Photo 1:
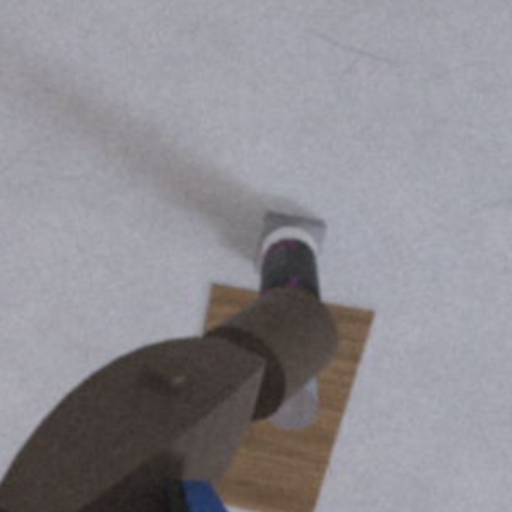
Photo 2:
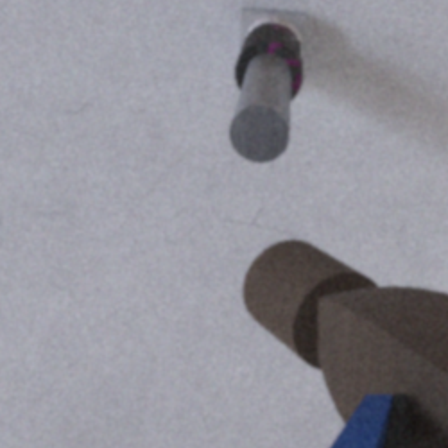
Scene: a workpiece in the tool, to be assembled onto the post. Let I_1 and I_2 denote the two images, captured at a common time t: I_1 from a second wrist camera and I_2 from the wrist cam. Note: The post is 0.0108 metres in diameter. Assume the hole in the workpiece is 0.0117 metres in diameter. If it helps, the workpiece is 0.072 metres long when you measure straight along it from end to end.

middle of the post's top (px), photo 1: (290, 407)
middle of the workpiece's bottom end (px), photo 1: (293, 331)
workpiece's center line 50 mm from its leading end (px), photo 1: (126, 460)
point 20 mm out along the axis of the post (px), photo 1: (291, 461)
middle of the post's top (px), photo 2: (259, 134)
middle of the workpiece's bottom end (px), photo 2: (287, 284)
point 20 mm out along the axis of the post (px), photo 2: (254, 167)
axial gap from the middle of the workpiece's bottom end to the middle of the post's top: 14.3 mm
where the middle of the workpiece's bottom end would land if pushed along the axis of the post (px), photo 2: (287, 253)
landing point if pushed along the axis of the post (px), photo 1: (292, 301)

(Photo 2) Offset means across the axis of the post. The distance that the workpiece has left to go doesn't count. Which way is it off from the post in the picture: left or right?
Right

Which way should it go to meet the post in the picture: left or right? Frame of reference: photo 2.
Left

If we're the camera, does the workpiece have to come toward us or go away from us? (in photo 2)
toward us

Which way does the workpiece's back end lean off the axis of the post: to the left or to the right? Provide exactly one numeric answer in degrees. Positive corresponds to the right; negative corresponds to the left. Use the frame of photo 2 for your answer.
25.8

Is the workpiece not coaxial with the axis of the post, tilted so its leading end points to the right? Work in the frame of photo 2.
no

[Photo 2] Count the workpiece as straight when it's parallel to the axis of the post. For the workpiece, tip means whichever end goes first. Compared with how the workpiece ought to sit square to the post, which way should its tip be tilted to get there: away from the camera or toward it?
Toward it
